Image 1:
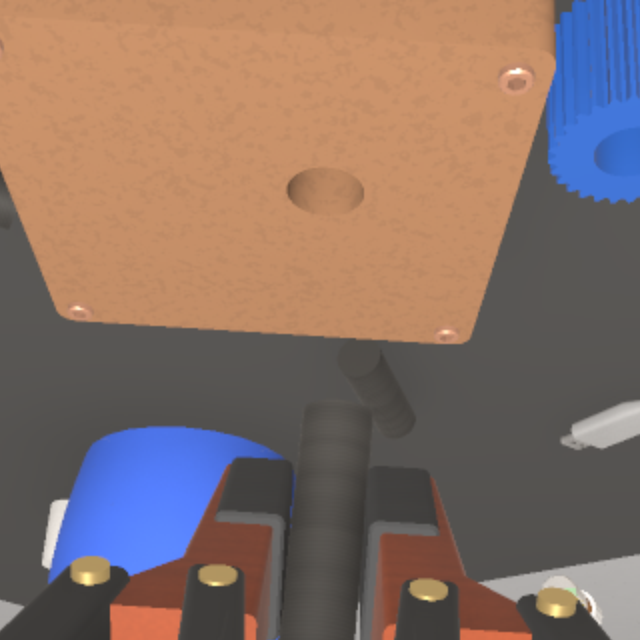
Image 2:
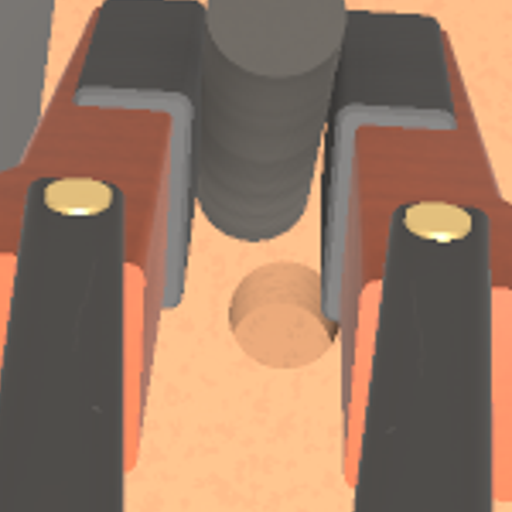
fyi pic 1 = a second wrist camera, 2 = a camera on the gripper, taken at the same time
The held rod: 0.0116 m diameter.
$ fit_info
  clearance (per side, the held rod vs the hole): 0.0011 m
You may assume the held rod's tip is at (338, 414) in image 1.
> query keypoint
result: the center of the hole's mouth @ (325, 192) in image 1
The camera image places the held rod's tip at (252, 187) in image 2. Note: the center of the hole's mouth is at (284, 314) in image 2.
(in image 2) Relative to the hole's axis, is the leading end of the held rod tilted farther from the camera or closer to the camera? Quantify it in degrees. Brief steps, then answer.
If it were straight, the held rod would be seen about 20° from end-on
It's seen about 21° from end-on
Its rear end leans 21 - 20 = 1° farther from the camera, so its leading end points closer to the camera
Answer: closer, 1°

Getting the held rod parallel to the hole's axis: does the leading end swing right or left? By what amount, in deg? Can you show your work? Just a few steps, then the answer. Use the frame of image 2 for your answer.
Leading end at (252, 187)
30 mm back along its center line: (269, 63)
If it were straight, that would be at (257, 71)
The difference has a component of 11.5 px right
At about 11.48 px/mm, that's 11.5 / 11.48 = 1.0 mm
Its rear end leans asin(1.0 / 30) = 2° that way, so its leading end points left
Answer: right, 2°

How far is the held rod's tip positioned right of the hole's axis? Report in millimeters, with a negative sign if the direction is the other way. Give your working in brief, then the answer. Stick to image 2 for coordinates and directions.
Leading end at (252, 187), hole at (284, 314)
Gap along the axis ≈ 42.6 mm
Pushed straight in, it lands at (248, 304)
Its miss has a component of 36.9 px left
Scale that way ≈ 8.1 px/mm
Offset = 36.9 / 8.1 = 4.6 mm
Answer: -4.6
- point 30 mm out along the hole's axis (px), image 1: (315, 341)
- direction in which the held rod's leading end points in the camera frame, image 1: [0.10, -0.94, 0.32]
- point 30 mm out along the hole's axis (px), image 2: (292, 239)
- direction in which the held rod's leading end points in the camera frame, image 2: [-0.04, 0.42, 0.90]
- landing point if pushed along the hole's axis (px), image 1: (351, 197)
